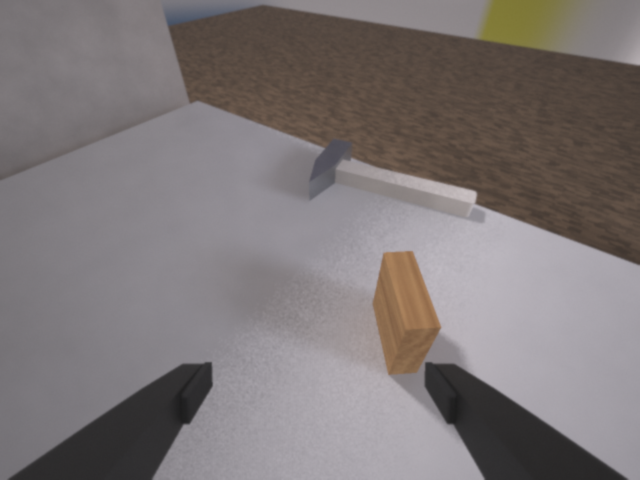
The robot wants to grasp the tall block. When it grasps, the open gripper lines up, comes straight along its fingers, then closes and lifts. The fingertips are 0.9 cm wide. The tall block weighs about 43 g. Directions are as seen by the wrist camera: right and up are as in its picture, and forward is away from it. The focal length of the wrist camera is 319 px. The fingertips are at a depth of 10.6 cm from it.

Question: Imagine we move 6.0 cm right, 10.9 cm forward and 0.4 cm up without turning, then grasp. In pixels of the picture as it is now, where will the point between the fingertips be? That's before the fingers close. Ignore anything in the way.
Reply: (408, 299)

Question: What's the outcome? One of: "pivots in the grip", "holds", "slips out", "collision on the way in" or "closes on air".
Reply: holds

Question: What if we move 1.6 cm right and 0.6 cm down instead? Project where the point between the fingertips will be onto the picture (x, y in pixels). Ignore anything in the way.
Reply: (366, 390)

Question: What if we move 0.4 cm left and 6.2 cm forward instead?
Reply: (310, 324)

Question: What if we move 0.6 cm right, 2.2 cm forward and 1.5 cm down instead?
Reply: (334, 387)

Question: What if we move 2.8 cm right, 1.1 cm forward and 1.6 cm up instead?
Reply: (395, 317)
